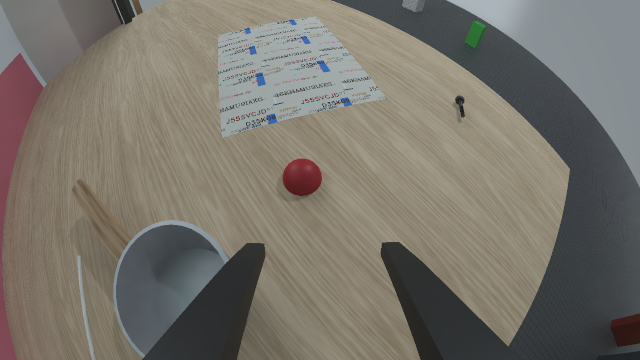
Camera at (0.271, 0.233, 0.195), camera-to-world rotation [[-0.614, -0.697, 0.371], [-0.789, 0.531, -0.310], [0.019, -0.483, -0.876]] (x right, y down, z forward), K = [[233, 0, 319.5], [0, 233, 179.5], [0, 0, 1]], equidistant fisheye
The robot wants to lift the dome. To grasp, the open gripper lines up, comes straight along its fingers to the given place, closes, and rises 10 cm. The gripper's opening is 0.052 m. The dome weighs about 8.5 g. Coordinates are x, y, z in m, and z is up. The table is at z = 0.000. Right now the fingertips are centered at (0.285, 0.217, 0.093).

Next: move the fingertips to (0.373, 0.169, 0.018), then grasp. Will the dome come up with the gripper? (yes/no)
no

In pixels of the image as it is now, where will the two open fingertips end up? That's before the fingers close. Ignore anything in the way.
(274, 158) and (330, 158)
